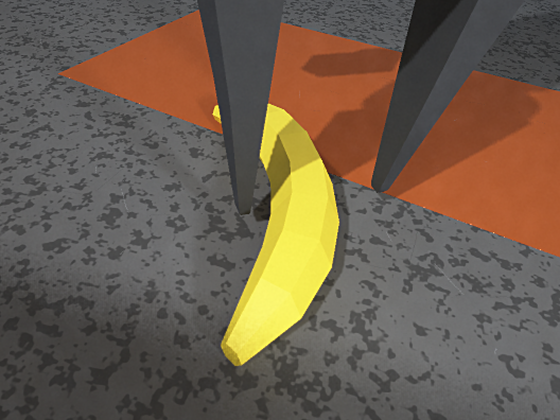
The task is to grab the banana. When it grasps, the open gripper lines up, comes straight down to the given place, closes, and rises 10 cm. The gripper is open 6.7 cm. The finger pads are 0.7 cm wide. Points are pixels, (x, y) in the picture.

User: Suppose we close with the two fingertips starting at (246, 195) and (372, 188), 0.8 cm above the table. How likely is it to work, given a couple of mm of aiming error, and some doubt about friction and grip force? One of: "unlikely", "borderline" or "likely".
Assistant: likely
